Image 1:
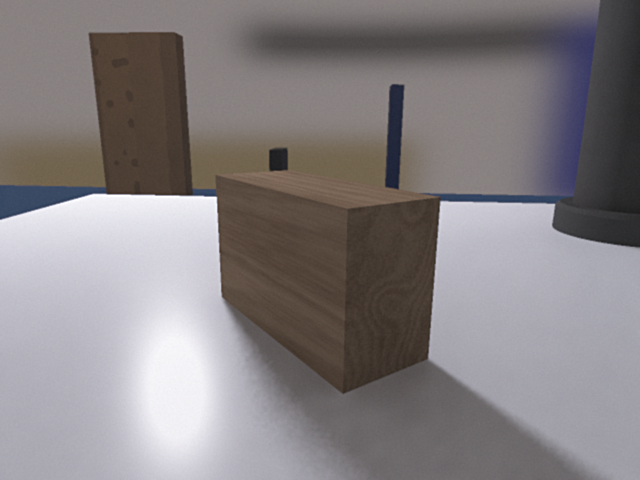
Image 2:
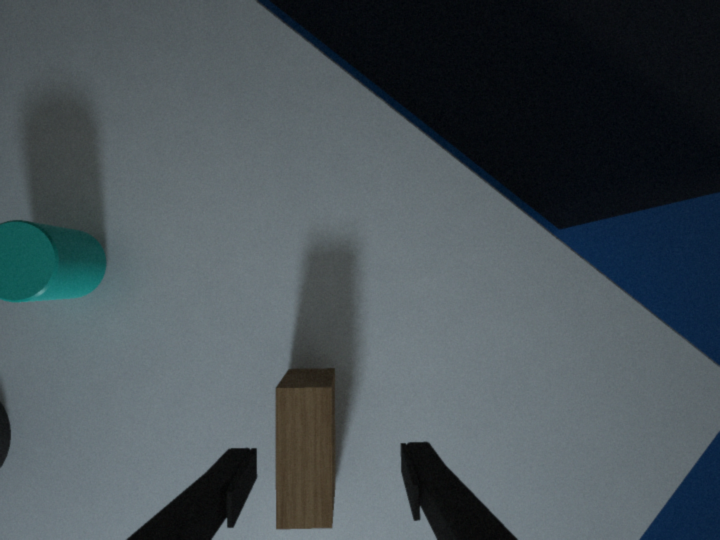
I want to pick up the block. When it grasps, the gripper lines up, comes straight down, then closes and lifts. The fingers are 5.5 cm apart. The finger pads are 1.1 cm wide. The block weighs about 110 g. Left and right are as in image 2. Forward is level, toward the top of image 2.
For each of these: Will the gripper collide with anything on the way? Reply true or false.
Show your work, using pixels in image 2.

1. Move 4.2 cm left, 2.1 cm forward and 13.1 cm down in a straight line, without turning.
Path of the gripper's tip: (329, 459) to (280, 346)
Height above the table: 16.0 cm to 2.8 cm
Nothing is in the way.
Answer: false
